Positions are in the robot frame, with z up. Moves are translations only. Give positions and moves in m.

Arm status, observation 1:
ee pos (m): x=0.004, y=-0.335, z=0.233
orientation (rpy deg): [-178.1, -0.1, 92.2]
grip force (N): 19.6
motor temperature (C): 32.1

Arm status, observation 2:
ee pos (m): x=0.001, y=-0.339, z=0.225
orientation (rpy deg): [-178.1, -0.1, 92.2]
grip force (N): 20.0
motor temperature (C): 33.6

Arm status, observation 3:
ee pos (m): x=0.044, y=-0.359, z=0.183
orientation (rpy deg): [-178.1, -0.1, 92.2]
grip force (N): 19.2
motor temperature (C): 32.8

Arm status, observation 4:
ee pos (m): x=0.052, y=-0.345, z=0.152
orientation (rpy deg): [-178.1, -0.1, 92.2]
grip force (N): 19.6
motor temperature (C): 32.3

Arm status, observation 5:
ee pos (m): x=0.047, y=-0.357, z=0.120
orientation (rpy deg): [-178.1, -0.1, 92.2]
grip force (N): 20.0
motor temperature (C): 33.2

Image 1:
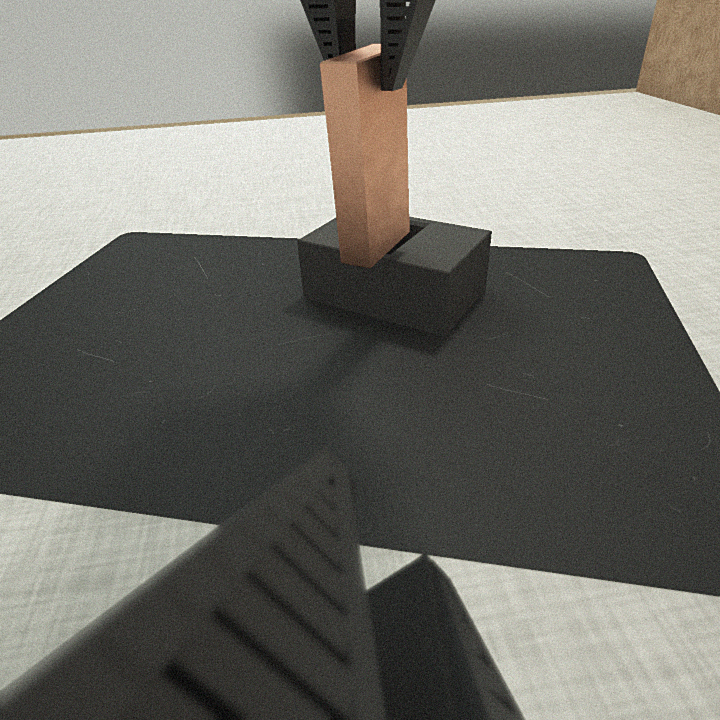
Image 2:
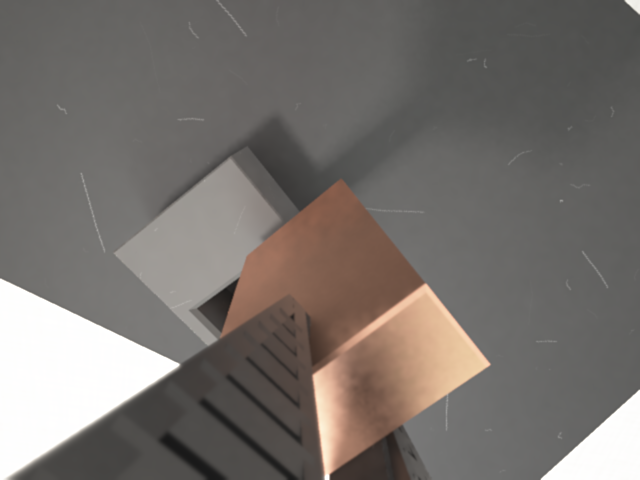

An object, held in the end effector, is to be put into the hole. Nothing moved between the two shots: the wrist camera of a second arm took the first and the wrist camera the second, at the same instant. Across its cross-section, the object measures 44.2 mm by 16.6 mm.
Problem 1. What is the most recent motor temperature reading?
33.2 C
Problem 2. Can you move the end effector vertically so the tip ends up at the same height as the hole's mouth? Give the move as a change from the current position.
x=0.000, y=0.000, z=-0.008
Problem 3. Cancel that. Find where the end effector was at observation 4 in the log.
x=0.052, y=-0.345, z=0.152
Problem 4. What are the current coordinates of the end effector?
x=0.047, y=-0.357, z=0.120
